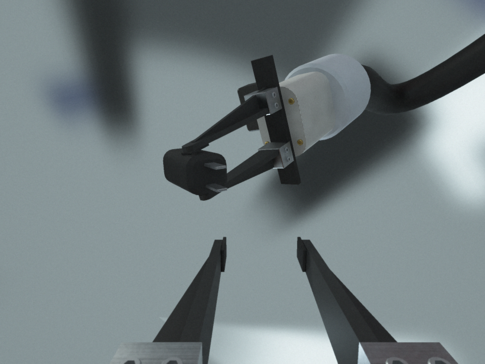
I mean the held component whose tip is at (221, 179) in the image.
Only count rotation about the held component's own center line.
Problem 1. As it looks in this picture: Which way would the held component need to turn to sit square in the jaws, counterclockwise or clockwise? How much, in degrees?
counterclockwise, 15 deg
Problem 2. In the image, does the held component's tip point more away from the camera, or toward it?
toward
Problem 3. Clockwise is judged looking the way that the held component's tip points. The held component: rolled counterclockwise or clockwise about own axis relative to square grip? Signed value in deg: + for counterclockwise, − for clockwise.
15
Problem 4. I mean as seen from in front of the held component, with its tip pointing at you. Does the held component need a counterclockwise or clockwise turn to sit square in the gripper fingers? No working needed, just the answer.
counterclockwise
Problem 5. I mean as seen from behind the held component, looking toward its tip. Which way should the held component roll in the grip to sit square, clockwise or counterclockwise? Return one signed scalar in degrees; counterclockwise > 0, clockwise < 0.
-15
